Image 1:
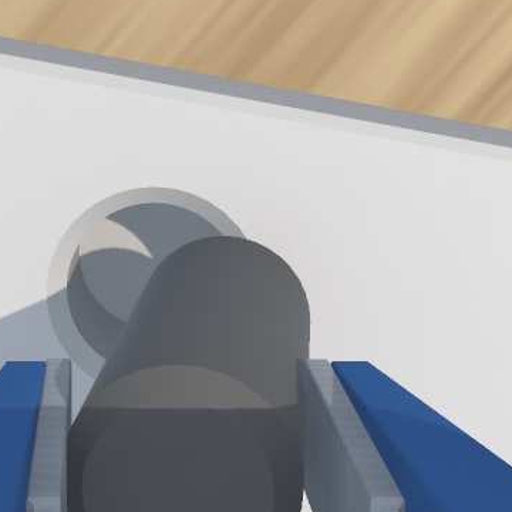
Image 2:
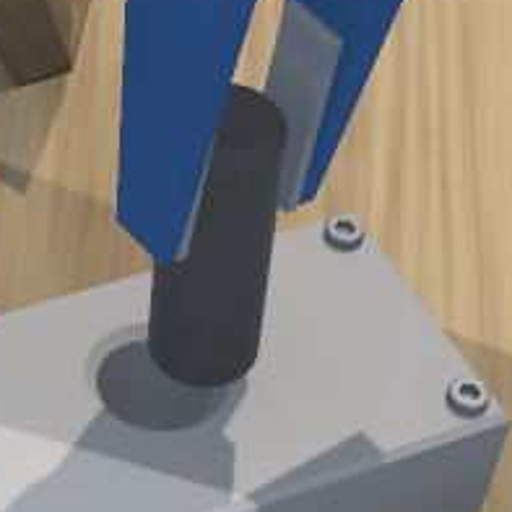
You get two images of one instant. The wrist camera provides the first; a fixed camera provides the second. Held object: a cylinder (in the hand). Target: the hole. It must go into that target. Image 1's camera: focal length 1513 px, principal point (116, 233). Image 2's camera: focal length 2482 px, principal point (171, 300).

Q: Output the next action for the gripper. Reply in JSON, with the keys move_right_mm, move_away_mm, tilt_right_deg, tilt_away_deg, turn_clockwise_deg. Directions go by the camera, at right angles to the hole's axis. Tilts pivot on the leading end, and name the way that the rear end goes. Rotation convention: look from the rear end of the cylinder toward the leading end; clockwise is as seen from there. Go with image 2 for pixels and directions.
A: {"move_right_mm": -6.3, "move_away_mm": -4.3, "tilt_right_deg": 3, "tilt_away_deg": 4, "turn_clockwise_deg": 0}
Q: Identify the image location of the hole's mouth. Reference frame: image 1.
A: (153, 293)
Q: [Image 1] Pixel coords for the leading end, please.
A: (225, 315)
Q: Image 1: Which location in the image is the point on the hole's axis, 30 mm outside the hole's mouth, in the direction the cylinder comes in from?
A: (147, 371)
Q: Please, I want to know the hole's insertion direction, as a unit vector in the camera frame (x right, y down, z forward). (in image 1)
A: [0.04, -0.18, 0.98]
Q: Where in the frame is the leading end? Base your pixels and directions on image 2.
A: (202, 351)
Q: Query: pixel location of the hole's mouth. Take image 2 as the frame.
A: (156, 376)
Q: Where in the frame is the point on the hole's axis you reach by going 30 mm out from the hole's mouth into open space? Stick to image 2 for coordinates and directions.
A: (181, 241)
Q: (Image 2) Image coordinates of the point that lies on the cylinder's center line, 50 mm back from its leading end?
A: (226, 127)
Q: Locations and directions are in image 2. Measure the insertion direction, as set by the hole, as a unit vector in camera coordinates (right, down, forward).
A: [-0.13, 0.69, 0.72]
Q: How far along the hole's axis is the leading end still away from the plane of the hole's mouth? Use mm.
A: 3 mm
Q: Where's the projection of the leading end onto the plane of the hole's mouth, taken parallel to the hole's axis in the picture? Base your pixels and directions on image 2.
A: (199, 363)
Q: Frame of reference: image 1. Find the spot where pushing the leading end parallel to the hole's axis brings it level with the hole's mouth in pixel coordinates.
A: (224, 308)
